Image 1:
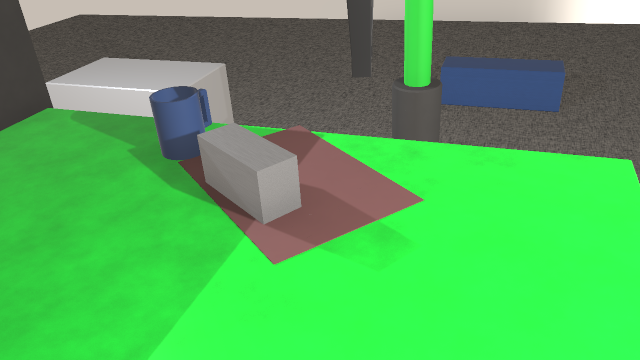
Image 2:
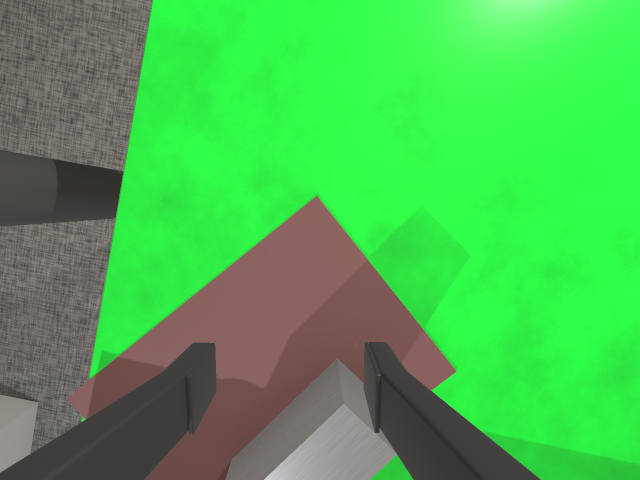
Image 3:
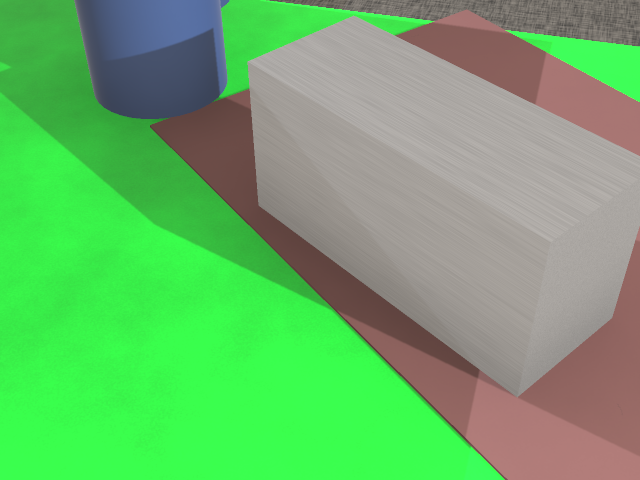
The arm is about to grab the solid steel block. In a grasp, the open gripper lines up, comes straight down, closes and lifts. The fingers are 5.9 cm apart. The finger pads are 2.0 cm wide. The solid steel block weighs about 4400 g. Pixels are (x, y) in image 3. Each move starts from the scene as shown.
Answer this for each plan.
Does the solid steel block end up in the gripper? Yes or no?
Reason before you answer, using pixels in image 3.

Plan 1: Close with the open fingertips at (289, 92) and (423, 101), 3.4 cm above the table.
Way in: clear.
The fingers overlap it by 3.7 cm from their tips.
They meet a corner or a slope.
That's too steep for friction to hold.
Answer: No

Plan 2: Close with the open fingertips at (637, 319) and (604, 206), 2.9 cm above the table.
Way in: clear.
The fingers overlap it by 4.2 cm from their tips.
They meet a corner or a slope.
That's too steep for friction to hold.
Answer: No
